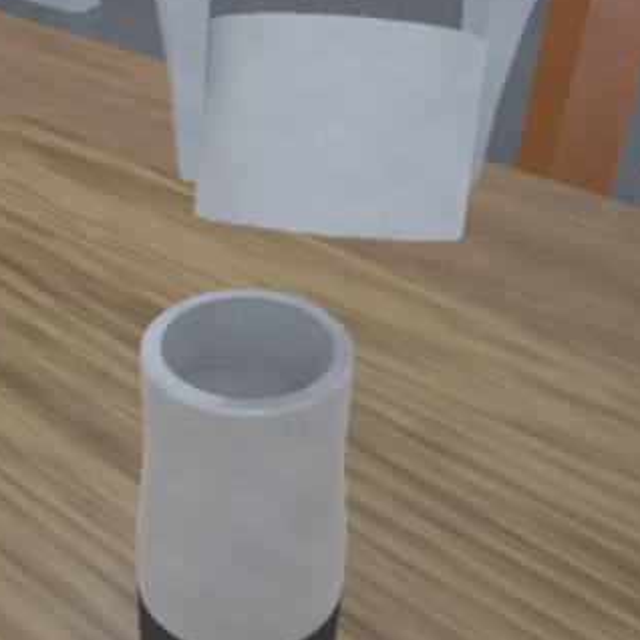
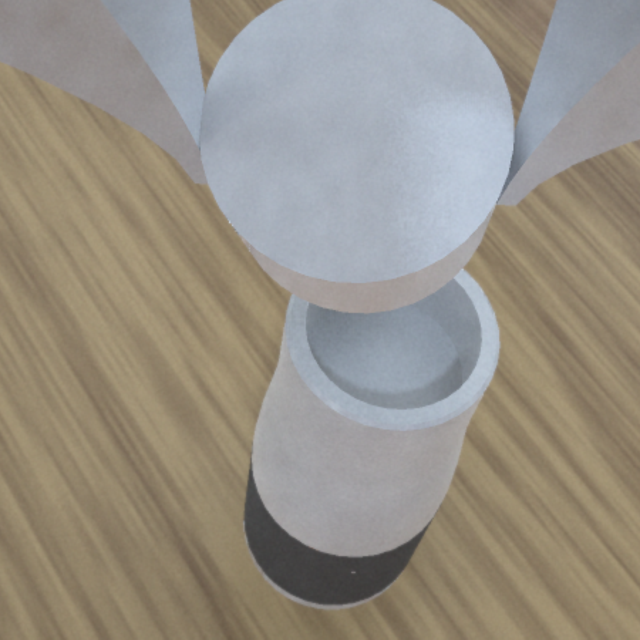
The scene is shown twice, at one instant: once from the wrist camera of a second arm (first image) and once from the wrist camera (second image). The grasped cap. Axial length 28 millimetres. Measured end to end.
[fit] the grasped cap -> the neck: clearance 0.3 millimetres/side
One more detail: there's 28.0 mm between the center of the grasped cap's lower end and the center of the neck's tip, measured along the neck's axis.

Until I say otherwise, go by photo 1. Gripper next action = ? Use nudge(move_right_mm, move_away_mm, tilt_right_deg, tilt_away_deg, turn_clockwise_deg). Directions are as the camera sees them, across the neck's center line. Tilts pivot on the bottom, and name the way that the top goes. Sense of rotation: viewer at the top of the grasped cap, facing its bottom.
nudge(-11.8, 6.2, -2, -24, 0)
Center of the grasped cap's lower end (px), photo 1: (326, 224)
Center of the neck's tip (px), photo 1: (247, 344)
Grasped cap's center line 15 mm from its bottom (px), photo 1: (336, 126)
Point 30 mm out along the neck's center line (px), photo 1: (252, 191)
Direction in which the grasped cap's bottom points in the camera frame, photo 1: [-0.08, 0.98, 0.20]
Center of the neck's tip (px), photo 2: (394, 327)
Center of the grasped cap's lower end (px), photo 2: (363, 183)
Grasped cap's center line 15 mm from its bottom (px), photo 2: (360, 156)
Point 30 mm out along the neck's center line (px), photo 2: (426, 230)
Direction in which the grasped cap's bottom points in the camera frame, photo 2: [-0.01, 0.23, 0.97]
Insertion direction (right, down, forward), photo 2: [-0.17, 0.57, 0.80]
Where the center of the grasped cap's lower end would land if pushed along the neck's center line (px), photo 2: (341, 277)
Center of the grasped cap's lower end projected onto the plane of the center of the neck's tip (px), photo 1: (314, 369)

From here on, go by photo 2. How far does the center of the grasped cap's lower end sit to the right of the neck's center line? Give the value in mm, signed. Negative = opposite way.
-11.3

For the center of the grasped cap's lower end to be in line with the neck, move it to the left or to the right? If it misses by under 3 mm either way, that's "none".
Right

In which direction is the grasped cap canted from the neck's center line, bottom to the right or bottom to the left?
Right
